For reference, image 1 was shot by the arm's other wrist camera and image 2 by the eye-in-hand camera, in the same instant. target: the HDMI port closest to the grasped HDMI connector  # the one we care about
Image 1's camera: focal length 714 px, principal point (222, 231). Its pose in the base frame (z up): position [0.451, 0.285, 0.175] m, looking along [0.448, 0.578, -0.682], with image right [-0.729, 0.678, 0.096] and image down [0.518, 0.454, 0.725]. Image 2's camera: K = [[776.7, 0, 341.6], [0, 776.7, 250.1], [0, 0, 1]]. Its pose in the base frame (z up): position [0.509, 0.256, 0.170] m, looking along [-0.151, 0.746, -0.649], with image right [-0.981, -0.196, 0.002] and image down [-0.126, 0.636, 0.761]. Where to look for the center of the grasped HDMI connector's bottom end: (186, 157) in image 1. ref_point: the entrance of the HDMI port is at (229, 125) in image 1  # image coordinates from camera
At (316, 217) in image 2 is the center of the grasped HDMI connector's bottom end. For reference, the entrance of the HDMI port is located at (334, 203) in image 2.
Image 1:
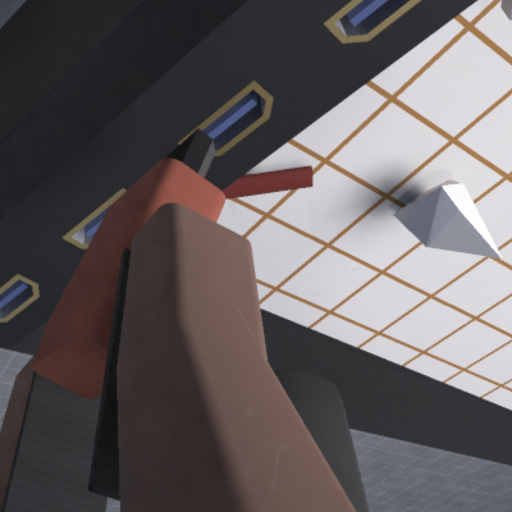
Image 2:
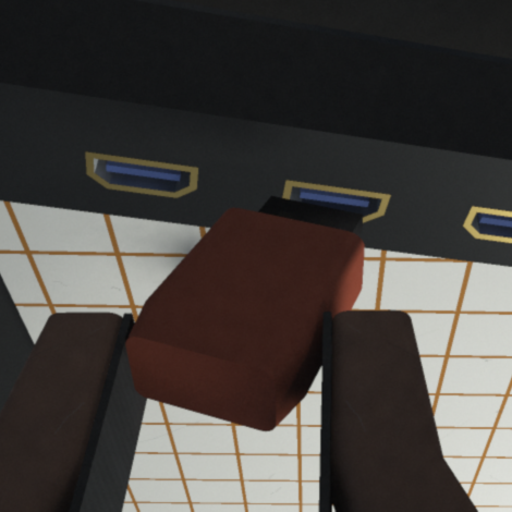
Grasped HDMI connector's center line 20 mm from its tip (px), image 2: (261, 296)
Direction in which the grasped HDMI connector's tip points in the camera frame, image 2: [0.32, -0.53, 0.79]

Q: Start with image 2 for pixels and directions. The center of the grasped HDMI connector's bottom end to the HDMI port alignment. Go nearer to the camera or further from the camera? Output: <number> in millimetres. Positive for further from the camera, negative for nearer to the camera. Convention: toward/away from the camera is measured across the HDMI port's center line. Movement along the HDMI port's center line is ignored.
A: 7

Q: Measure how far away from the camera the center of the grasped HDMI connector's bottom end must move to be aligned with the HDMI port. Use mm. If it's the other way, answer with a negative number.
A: 7
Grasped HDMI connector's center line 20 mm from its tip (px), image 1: (136, 262)
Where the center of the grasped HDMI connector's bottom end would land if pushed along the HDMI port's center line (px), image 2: (318, 169)
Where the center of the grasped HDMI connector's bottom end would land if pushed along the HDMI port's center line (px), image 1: (182, 116)
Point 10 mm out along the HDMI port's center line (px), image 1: (236, 165)
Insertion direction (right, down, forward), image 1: [-0.10, -0.72, 0.68]

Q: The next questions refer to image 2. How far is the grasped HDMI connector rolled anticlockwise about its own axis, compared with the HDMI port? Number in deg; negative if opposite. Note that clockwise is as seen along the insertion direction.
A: 12

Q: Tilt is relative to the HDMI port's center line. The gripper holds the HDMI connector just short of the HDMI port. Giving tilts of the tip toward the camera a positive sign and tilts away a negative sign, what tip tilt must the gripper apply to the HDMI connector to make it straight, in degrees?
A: +15°
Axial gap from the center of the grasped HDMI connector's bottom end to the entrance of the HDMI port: 10 mm
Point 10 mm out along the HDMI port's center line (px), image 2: (334, 250)

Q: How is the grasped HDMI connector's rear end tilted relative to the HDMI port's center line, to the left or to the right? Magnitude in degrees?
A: 19 degrees left

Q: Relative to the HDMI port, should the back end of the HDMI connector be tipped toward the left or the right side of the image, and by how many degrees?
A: Toward the right side, 19 degrees
